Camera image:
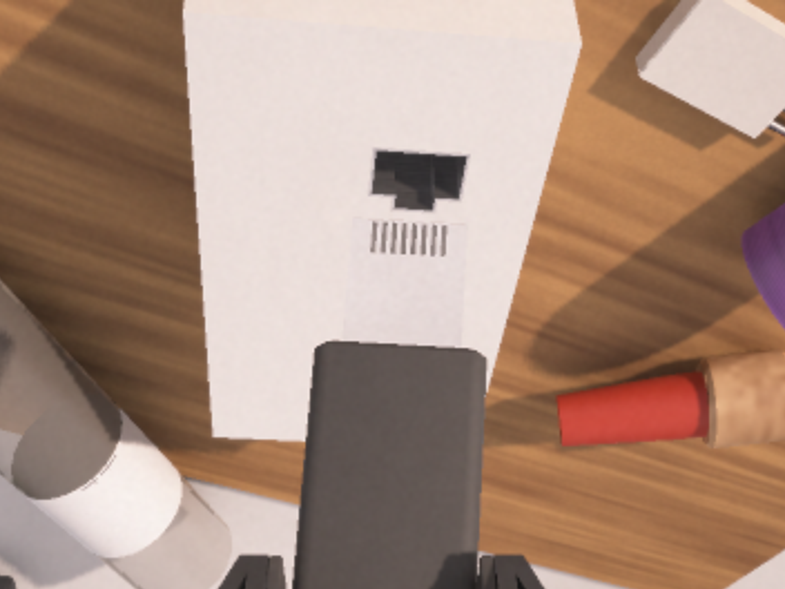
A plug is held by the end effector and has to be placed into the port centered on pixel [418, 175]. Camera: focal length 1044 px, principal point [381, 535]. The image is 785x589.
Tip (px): [409, 237]
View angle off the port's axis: 39°
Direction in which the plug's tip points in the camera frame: [0.07, -0.96, 0.26]
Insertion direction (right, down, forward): [-0.01, -0.84, 0.53]

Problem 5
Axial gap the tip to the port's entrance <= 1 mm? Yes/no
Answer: No
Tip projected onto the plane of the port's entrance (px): [402, 55]

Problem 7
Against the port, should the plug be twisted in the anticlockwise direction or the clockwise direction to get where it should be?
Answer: clockwise

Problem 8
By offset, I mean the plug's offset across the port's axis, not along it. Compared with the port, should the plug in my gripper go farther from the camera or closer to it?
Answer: It should go farther from the camera.

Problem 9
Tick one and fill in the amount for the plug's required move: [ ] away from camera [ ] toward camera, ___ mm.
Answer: Away from camera, 17.5 mm

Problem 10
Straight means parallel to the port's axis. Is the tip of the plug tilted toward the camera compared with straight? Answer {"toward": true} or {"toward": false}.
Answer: {"toward": true}

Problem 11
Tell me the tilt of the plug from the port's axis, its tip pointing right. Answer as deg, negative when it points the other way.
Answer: +6

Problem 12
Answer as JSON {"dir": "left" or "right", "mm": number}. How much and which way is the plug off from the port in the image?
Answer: {"dir": "left", "mm": 1.3}

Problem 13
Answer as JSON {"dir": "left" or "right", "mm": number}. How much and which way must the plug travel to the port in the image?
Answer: {"dir": "right", "mm": 1.3}
